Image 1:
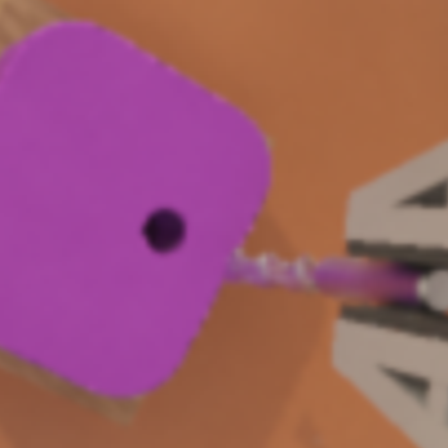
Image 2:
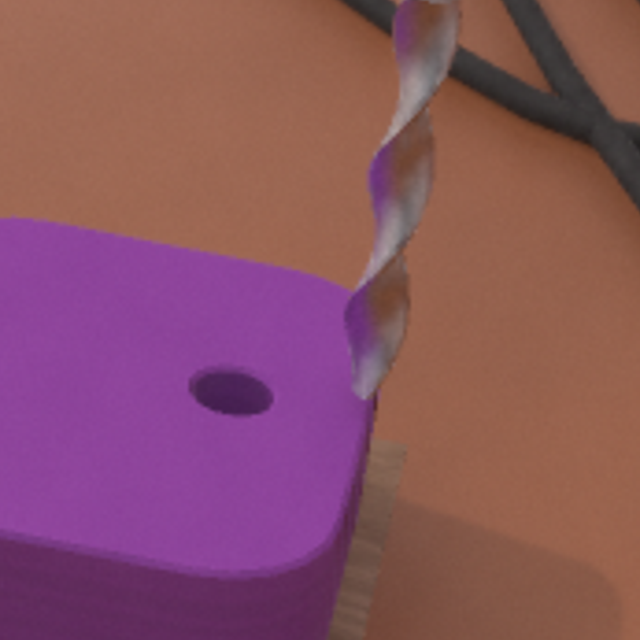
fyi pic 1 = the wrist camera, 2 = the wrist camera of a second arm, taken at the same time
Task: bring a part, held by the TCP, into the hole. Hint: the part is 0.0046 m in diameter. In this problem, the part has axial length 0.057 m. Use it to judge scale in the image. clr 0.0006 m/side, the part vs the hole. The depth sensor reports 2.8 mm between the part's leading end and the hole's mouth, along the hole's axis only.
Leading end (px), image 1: x=233, y=265
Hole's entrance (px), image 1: x=165, y=231
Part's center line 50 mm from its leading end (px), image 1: x=408, y=286
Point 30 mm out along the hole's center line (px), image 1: x=246, y=238
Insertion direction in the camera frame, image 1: [-0.46, -0.06, 0.89]
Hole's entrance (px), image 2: x=233, y=390
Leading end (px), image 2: x=365, y=382
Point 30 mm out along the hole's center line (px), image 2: x=288, y=20
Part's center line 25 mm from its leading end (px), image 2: x=418, y=74
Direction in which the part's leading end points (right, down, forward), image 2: [-0.17, 0.86, 0.48]
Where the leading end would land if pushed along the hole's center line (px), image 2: x=359, y=413
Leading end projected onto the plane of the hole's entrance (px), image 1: x=226, y=264

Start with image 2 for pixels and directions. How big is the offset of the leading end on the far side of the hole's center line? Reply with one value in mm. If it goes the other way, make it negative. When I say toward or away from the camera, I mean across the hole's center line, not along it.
-0.5

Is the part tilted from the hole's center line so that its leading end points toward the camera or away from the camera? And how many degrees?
0°

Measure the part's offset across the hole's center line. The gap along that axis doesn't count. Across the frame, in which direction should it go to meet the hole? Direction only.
left

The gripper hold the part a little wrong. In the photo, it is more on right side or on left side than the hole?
Right side

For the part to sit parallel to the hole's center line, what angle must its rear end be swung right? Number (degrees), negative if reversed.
0
